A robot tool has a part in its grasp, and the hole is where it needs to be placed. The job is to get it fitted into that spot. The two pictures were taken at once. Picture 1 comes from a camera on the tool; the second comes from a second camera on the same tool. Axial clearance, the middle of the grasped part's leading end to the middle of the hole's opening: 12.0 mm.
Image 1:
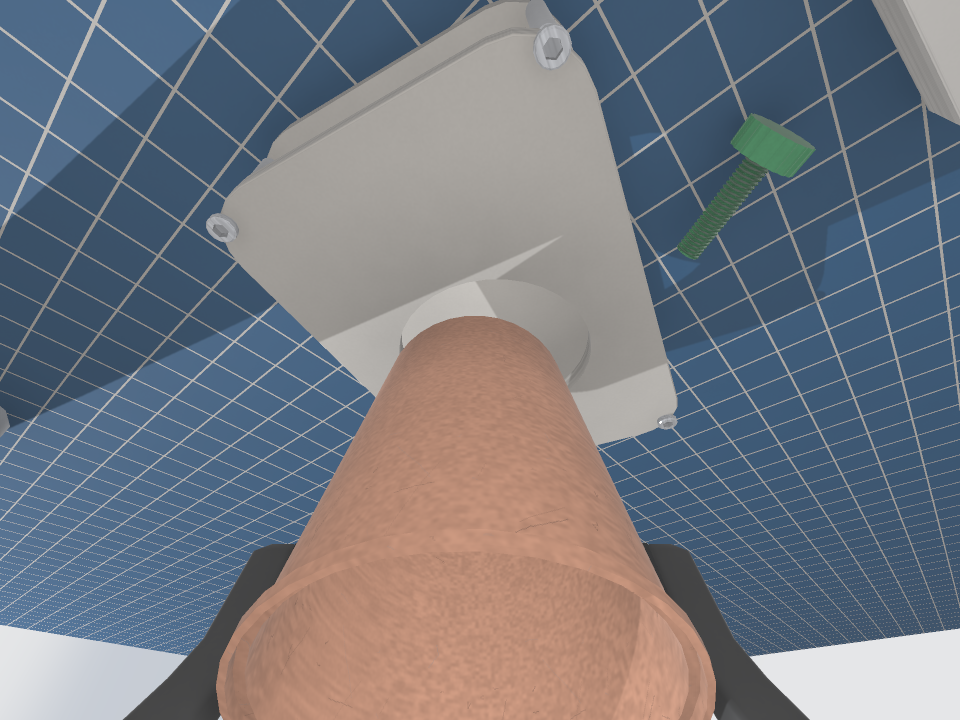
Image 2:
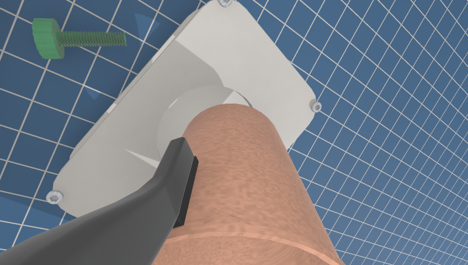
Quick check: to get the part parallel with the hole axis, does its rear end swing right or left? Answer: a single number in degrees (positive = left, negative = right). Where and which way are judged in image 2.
-20

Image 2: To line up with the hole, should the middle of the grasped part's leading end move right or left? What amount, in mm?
7 mm left

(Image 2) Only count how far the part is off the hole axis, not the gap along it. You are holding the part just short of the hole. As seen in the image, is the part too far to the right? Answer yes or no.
Yes

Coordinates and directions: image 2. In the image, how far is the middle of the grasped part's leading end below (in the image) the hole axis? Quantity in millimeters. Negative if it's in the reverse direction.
4

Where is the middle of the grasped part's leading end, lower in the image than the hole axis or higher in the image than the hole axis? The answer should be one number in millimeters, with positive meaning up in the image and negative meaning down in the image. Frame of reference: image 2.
-4

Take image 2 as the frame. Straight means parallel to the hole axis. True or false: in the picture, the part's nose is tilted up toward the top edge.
True

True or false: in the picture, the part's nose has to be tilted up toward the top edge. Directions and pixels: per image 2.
False
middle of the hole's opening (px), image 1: (495, 357)
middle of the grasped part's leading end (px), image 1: (475, 398)
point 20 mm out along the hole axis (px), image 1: (496, 408)
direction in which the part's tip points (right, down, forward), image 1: [0.00, -0.43, 0.90]
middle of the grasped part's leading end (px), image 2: (231, 150)
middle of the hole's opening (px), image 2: (211, 138)
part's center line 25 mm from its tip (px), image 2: (230, 178)
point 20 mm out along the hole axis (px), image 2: (222, 151)
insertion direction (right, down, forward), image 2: [-0.34, -0.29, 0.89]
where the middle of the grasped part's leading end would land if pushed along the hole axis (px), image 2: (224, 143)
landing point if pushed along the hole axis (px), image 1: (476, 369)
